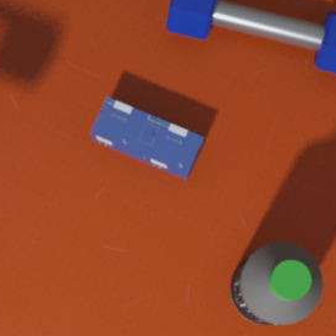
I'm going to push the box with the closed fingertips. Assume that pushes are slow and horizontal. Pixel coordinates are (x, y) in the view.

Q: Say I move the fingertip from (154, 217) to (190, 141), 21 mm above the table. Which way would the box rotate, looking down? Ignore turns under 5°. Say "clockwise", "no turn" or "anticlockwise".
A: anticlockwise
